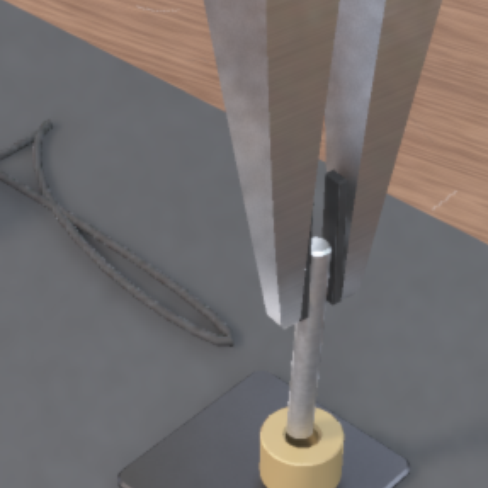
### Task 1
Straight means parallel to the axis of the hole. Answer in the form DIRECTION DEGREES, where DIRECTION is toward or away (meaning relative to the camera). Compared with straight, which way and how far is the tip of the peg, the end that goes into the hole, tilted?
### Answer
toward 2
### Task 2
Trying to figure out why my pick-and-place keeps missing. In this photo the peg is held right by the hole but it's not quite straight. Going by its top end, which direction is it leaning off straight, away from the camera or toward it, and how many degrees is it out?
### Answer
Away from the camera, 2°
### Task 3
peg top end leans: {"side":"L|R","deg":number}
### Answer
{"side":"R","deg":2}
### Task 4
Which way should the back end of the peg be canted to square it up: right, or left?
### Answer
It should be canted left.
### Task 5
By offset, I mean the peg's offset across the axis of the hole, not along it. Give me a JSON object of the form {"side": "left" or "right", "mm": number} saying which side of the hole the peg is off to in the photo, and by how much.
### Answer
{"side": "left", "mm": 1}
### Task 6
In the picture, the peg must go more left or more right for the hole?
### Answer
More right
